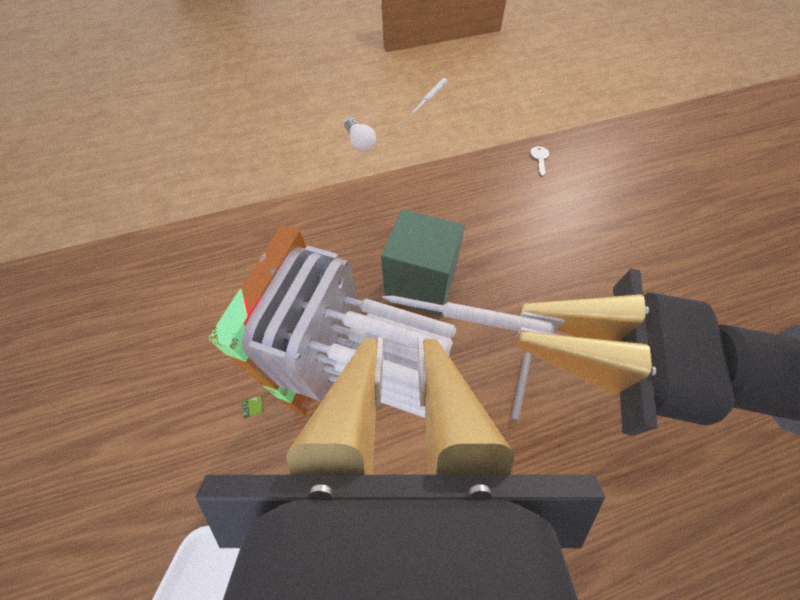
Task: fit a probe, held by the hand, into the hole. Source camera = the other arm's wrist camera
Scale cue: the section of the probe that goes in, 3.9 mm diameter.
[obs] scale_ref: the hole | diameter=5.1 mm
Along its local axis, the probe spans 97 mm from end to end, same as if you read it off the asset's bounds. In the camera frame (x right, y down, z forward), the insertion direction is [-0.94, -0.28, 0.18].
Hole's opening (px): (340, 282)
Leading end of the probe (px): (382, 297)
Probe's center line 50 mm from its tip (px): (467, 313)
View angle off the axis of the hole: 71°
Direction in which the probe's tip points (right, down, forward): [-0.97, -0.19, 0.12]
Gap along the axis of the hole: 26 mm
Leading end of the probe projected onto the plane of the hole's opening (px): (341, 284)
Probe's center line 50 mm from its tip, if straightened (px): (465, 322)
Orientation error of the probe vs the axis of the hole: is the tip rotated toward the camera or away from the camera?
Toward
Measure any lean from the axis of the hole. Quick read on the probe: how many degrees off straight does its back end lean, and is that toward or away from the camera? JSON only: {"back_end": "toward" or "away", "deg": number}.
{"back_end": "away", "deg": 3}
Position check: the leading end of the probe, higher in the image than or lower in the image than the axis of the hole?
Lower
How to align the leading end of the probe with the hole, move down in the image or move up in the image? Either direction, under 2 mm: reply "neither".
neither
